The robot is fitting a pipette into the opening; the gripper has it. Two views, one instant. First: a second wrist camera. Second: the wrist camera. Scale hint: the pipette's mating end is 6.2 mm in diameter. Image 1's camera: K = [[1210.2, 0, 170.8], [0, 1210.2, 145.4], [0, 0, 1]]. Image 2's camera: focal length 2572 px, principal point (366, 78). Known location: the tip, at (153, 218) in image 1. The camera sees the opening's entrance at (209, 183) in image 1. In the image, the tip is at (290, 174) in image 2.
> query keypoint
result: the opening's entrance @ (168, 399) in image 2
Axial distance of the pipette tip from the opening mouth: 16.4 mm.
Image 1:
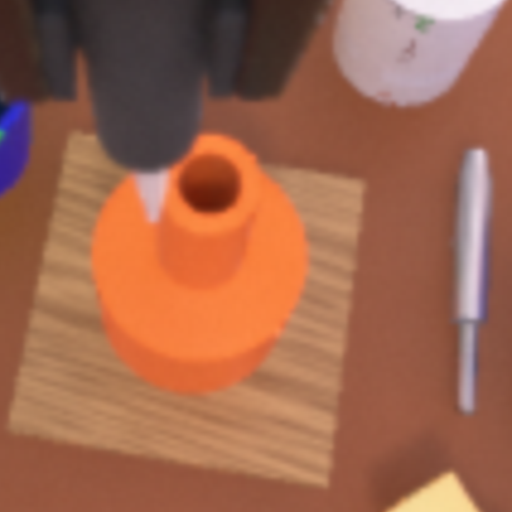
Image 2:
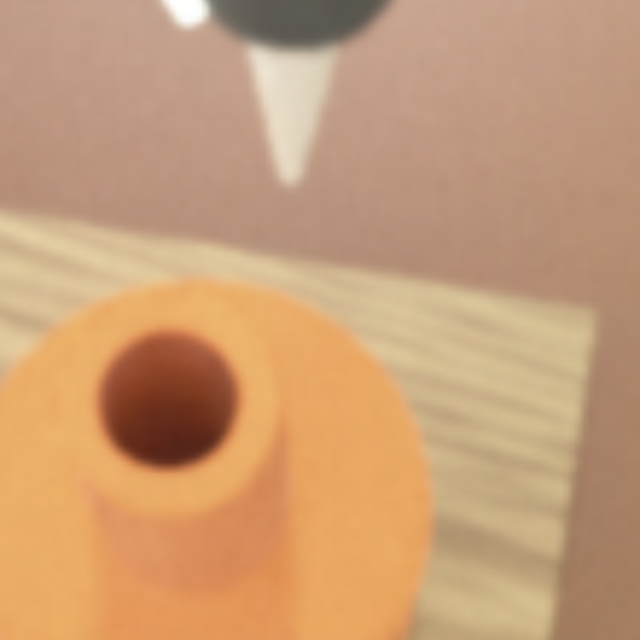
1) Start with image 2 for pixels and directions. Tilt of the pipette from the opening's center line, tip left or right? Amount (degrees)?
1° left
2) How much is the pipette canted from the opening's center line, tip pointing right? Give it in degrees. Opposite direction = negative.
-1
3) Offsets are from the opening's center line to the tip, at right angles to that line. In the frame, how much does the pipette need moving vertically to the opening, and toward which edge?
9.9 mm, toward the bottom edge
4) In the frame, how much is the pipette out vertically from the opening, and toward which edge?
9.9 mm, toward the top edge
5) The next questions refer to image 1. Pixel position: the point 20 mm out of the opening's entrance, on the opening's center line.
(217, 133)
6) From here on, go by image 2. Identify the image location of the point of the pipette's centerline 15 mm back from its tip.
(292, 87)
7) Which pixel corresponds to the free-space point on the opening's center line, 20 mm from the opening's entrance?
(148, 322)
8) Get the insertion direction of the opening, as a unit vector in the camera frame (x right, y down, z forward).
[-0.02, 0.34, 0.94]
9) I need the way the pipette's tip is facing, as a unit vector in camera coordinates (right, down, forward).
[-0.03, 0.35, 0.94]
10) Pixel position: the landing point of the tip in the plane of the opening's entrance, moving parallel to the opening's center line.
(293, 250)
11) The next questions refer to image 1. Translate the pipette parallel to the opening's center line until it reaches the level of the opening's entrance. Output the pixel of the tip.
(153, 252)
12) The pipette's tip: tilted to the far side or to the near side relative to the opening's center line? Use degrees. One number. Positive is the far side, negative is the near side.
1
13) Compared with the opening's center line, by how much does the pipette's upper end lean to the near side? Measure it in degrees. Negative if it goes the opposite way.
1
